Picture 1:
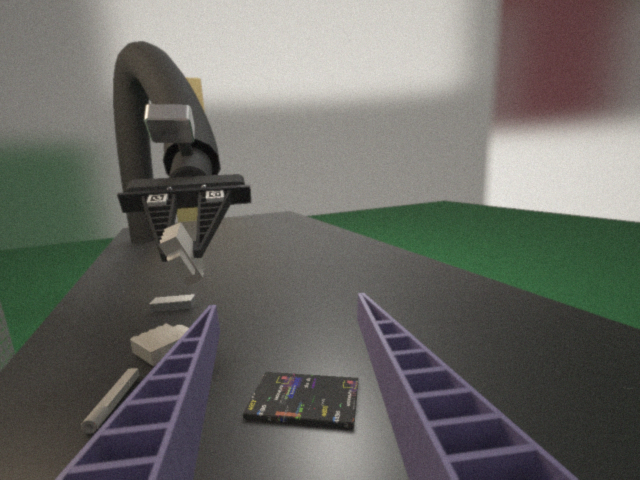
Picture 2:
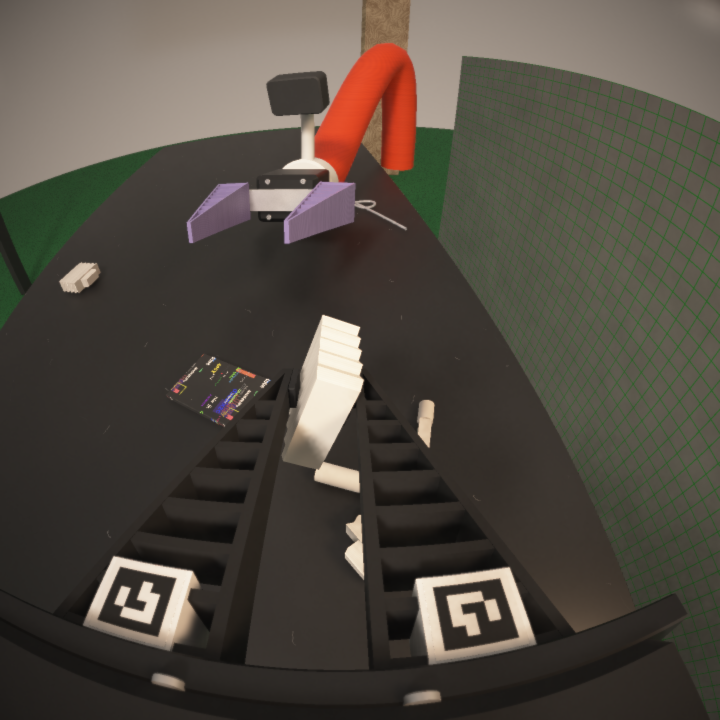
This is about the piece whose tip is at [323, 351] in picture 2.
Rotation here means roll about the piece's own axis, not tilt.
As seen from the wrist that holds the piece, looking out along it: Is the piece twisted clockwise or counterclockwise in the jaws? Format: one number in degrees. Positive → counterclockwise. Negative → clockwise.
-21
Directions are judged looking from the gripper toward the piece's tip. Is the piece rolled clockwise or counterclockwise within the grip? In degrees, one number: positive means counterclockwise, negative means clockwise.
-21
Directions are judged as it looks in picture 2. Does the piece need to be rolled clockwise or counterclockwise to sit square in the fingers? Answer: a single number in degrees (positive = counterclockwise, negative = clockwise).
21
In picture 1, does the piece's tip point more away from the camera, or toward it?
toward
